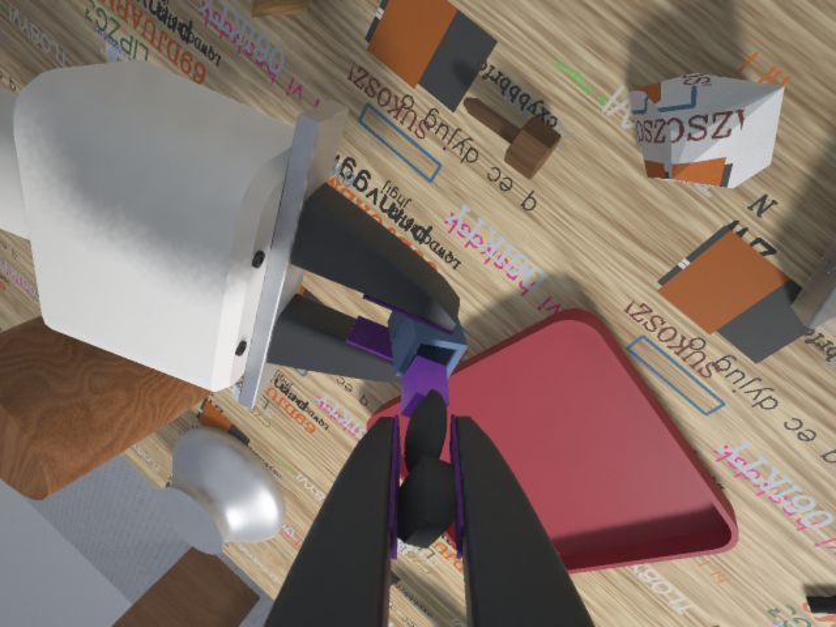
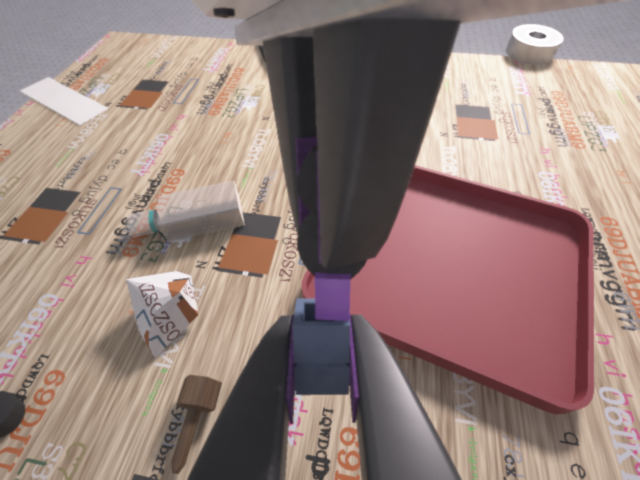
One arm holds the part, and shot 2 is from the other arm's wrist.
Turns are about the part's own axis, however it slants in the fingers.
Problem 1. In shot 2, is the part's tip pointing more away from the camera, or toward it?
Away
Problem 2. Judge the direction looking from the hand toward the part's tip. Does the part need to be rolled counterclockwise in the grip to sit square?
Yes
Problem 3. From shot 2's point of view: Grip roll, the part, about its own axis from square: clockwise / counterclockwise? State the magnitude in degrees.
Clockwise, 27.9 degrees
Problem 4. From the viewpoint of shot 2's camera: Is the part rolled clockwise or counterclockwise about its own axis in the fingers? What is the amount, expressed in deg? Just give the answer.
Clockwise, 27.9 degrees
